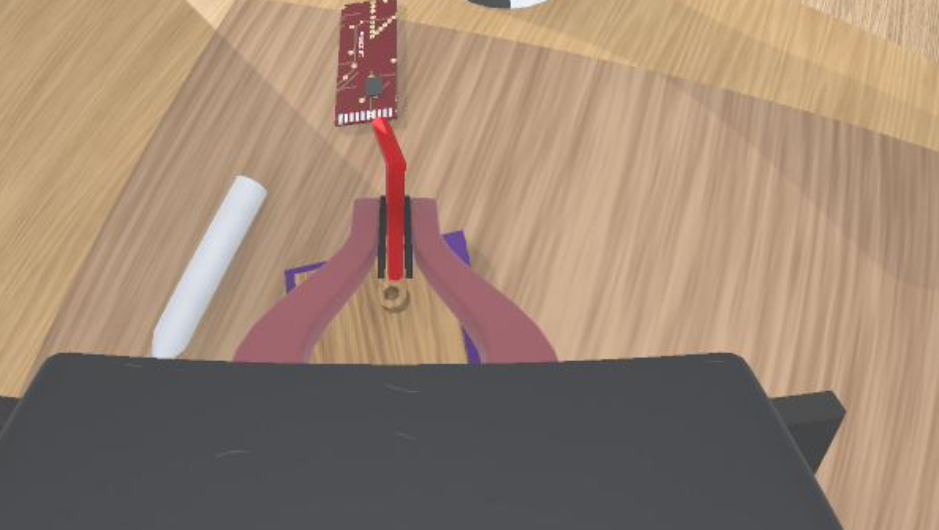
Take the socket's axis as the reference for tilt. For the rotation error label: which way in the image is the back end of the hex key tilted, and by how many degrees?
Right, 12°

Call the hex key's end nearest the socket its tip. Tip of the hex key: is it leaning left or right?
Left.

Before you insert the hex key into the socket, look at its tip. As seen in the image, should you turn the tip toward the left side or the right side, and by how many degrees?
The right side, 12 degrees

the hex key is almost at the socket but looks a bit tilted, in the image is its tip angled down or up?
its tip is angled down.

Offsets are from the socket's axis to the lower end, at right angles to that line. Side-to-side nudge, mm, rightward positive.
-3.6 mm
